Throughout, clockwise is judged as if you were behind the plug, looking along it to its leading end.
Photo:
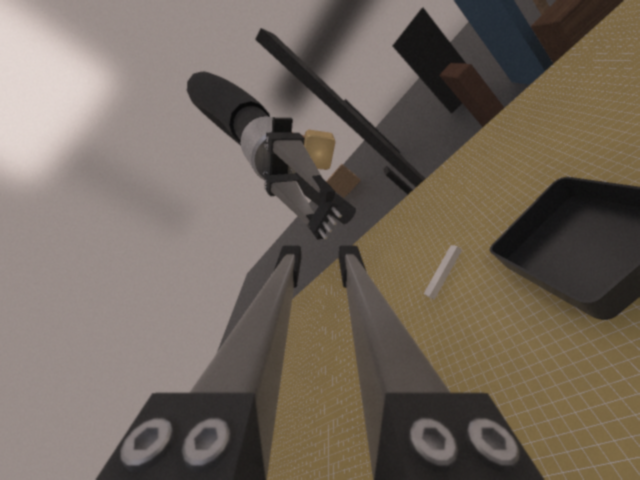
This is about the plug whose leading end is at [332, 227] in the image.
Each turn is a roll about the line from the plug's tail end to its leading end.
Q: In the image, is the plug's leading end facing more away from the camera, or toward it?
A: toward
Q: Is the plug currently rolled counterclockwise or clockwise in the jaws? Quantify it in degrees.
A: counterclockwise, 23°
